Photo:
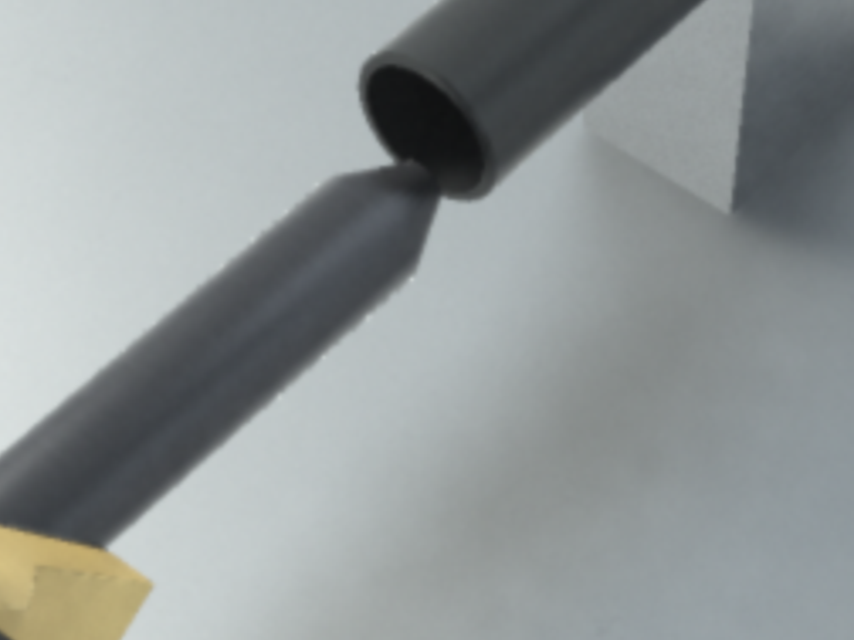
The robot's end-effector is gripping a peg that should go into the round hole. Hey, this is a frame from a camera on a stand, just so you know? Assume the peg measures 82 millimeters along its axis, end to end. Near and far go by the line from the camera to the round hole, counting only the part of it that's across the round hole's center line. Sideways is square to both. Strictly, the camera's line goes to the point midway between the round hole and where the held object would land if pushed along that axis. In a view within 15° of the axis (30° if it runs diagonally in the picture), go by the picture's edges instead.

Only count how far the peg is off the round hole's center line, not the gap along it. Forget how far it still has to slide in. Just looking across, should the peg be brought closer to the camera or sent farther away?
closer

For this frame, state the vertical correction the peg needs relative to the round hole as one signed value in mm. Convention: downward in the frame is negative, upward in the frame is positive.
+4.5 mm

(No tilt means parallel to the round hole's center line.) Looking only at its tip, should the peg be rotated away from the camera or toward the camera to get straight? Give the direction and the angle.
Away from the camera, 4°

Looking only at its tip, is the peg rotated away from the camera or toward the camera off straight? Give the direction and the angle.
Toward the camera, 4°
